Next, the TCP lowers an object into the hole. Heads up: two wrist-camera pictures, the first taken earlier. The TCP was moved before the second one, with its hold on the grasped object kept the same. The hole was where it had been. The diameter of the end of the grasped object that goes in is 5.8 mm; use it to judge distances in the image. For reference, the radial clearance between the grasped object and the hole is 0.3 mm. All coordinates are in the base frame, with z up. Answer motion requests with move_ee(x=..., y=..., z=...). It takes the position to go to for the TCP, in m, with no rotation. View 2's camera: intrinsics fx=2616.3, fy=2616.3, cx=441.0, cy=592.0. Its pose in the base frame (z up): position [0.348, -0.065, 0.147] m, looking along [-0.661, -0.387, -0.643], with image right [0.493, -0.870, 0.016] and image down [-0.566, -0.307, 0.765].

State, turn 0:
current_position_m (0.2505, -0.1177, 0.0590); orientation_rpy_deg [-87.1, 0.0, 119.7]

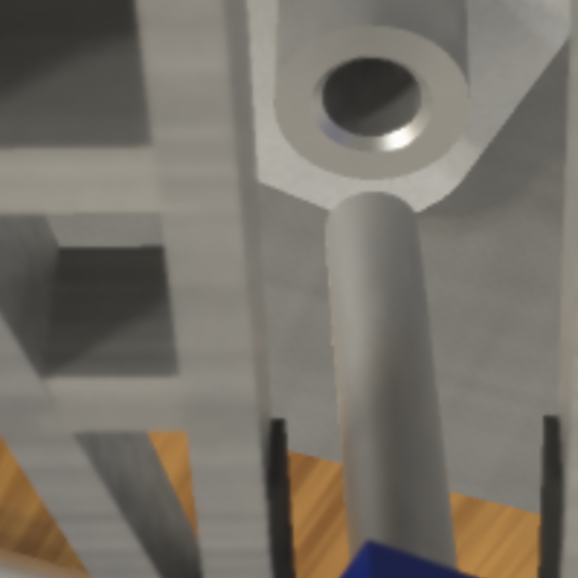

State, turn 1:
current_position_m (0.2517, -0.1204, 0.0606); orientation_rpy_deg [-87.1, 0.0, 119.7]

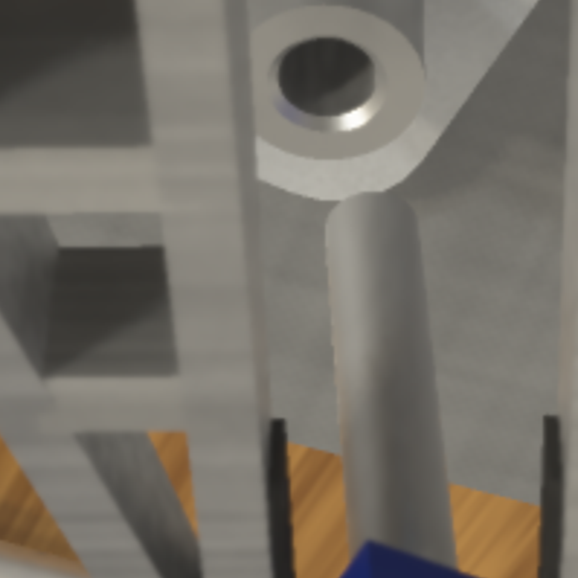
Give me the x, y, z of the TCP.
(0.2517, -0.1204, 0.0606)
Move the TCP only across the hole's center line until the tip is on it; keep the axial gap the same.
move_ee(x=0.2513, y=-0.1173, z=0.0606)
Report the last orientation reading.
[-87.1, 0.0, 119.7]
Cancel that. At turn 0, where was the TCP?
(0.2505, -0.1177, 0.0590)
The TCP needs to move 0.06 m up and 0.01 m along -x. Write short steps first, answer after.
Now at (0.2517, -0.1204, 0.0606)
Move by (-0.0100, 0.0000, 0.0600)
x: 0.2517 - 0.0100 = 0.2417
y: -0.1204 + 0.0000 = -0.1204
z: 0.0606 + 0.0600 = 0.1206
So: move_ee(x=0.2417, y=-0.1204, z=0.1206)
